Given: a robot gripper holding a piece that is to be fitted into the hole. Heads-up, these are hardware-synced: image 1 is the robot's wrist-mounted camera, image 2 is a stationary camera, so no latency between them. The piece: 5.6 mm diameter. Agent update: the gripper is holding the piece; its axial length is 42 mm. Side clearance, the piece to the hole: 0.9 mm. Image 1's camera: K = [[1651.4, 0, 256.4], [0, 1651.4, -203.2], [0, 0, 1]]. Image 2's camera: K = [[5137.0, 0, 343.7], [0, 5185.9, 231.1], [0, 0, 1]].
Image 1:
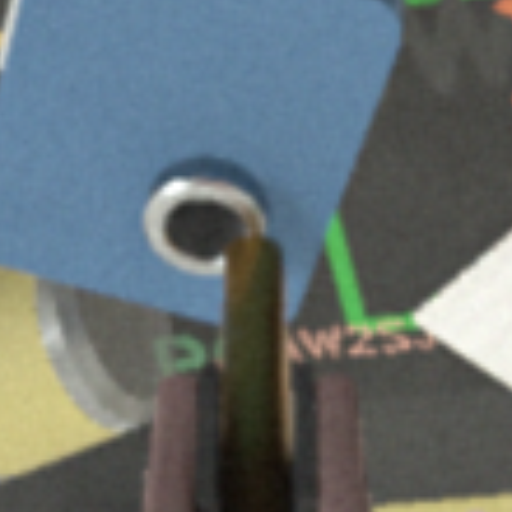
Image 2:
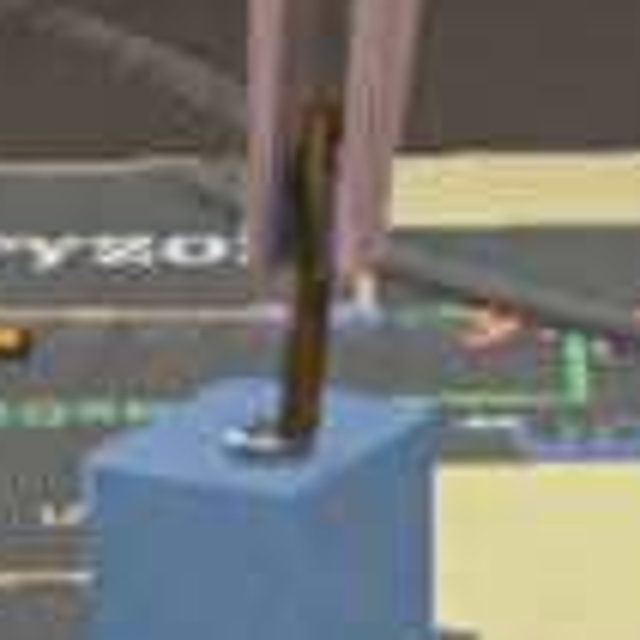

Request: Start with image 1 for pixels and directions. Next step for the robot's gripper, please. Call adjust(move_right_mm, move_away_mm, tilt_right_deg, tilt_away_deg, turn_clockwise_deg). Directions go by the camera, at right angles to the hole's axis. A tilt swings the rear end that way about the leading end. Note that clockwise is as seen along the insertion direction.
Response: adjust(-4.8, -1.9, -5, 3, 0)
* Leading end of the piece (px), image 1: [253, 258]
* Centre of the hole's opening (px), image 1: [204, 231]
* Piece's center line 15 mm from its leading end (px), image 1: [255, 382]
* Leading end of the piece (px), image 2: [298, 431]
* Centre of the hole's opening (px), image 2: [269, 427]
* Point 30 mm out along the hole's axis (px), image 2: [263, 201]
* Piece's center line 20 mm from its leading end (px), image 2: [311, 281]
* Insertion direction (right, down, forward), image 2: [0.02, 0.96, 0.27]
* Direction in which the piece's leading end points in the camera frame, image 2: [-0.08, 0.96, 0.26]
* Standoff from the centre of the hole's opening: 0 mm
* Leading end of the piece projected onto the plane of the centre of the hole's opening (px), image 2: [298, 434]
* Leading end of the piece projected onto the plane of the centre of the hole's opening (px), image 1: [254, 254]

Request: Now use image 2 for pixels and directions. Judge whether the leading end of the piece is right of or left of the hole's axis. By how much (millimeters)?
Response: 4 mm right

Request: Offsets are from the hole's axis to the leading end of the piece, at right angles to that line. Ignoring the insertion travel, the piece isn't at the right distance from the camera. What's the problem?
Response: It's too close to the camera.

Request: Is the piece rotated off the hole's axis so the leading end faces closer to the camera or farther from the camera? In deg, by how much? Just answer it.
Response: 0°
